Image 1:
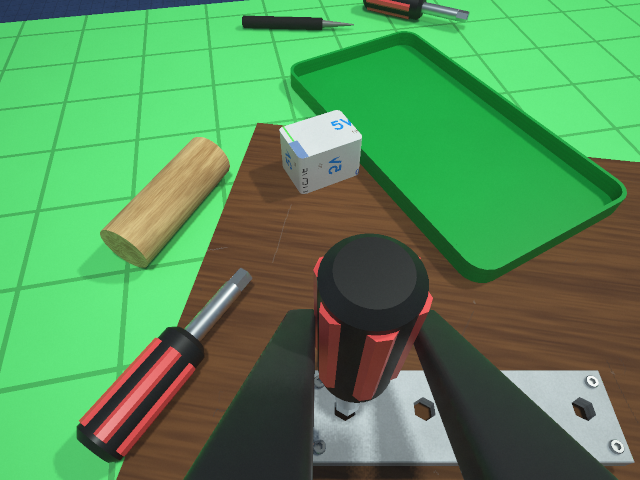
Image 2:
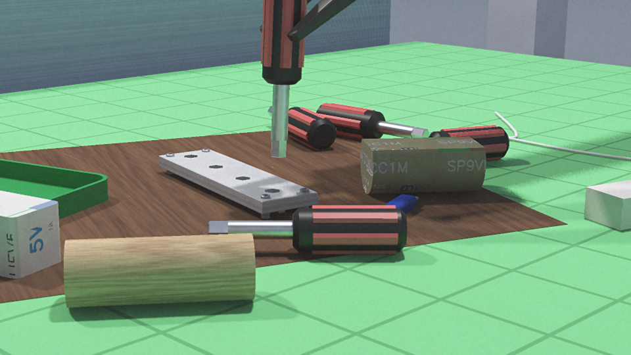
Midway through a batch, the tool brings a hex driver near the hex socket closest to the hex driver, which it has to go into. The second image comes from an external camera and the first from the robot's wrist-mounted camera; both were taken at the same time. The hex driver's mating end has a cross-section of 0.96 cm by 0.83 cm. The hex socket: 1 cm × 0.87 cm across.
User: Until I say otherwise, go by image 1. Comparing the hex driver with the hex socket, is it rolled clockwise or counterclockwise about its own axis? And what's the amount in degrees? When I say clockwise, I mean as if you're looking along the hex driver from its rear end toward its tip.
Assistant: 0 degrees
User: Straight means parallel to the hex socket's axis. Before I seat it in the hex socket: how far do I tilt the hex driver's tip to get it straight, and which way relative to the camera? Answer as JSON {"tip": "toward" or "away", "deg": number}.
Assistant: {"tip": "toward", "deg": 3}
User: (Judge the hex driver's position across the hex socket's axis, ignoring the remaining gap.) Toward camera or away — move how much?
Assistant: 4 mm away from the camera.
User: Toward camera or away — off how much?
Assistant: 4 mm toward the camera.
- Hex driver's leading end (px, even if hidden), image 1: (346, 403)
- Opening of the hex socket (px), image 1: (344, 408)
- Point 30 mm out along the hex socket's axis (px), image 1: (348, 384)
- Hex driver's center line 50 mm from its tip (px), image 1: (356, 358)
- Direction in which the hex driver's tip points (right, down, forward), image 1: [0.00, 0.57, 0.82]
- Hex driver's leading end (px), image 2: (278, 156)
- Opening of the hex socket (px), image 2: (272, 190)
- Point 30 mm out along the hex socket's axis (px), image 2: (272, 139)
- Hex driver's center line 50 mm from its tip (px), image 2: (282, 69)
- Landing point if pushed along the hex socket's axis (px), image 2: (278, 190)
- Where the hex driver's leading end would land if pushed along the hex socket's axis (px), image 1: (344, 418)
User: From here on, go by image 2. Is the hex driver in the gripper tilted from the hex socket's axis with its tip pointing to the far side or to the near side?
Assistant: Near side
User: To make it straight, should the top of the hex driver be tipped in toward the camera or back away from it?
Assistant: It should be tipped 2 degrees in toward the camera.
